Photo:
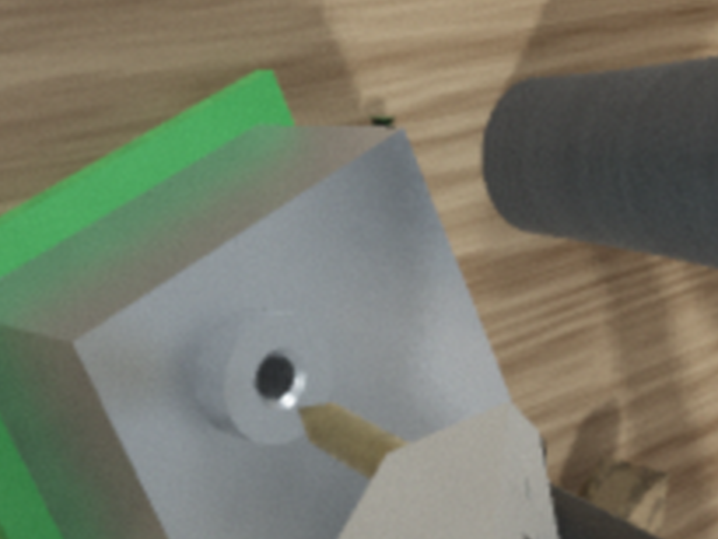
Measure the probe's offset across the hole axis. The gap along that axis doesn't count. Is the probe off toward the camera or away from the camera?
toward the camera

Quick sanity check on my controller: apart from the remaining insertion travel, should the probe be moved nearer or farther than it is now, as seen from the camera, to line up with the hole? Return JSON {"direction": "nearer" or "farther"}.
{"direction": "farther"}

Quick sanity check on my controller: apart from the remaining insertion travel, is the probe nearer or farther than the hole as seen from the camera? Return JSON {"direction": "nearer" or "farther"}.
{"direction": "nearer"}

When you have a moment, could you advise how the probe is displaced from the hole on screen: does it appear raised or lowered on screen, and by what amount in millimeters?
Lowered, 2.6 mm

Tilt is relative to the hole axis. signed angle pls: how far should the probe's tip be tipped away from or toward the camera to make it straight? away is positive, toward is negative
-11°

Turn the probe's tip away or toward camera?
toward

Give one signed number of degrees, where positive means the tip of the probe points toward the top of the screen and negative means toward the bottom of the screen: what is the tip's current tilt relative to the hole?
6
